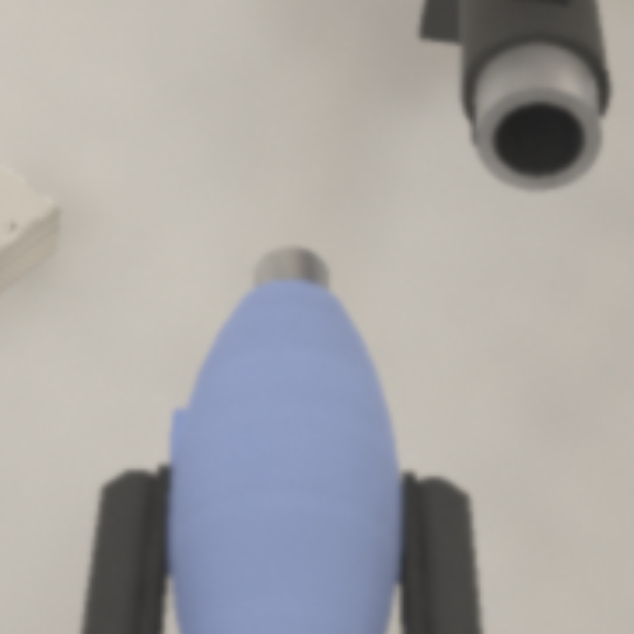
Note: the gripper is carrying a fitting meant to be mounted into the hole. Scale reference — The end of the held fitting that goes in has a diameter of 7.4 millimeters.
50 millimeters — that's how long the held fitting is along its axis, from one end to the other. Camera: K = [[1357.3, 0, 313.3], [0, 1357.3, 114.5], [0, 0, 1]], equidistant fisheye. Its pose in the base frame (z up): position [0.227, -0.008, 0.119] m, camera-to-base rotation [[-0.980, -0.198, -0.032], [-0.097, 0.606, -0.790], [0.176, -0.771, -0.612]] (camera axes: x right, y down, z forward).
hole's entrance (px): (539, 140)
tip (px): (291, 273)
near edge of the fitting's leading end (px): (291, 245)
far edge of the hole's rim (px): (534, 175)
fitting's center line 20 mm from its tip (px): (287, 426)
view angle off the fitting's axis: 43°
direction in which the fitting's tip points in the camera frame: [0.01, -0.59, 0.81]
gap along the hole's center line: 6 mm
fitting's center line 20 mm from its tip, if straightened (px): (266, 423)
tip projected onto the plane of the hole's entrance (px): (297, 235)
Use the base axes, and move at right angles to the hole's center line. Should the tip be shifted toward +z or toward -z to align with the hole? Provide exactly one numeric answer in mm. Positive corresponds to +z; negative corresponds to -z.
17
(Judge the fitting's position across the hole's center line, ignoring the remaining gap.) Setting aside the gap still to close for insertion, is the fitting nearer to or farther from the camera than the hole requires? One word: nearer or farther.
farther
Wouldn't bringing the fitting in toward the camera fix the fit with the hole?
Yes
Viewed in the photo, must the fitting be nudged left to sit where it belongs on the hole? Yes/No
No
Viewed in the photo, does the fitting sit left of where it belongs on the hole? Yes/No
Yes
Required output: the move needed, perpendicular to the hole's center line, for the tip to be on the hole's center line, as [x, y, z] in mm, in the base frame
[-20.4, -0.6, 17.5]
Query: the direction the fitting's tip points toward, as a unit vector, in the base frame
[0.09, -1.00, -0.04]
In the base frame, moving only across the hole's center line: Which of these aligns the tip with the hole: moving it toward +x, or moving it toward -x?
-x
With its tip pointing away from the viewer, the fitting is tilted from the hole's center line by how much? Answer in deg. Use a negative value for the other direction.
-1
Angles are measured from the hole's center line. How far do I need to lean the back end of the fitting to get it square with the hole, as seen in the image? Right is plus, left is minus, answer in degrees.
-5°
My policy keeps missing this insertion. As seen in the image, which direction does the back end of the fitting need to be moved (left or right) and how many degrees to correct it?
Left, 5 degrees
